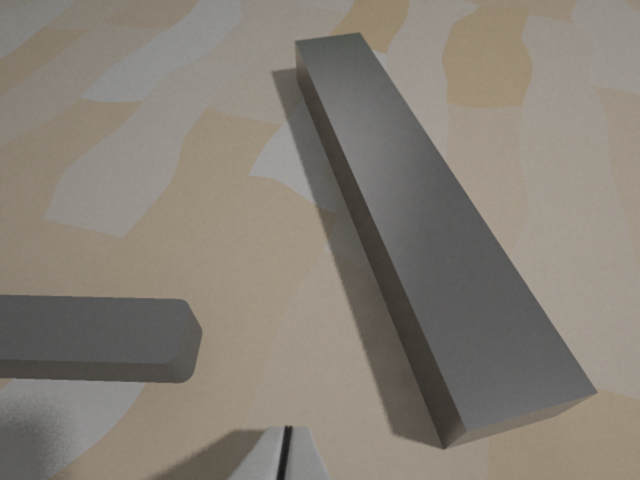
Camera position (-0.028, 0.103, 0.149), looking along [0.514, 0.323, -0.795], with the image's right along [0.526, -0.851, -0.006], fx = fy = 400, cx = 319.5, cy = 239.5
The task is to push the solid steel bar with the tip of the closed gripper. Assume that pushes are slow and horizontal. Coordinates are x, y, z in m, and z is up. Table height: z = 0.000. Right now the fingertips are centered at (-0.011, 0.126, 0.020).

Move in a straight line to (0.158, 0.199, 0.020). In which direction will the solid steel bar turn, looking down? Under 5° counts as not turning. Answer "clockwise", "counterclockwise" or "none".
clockwise
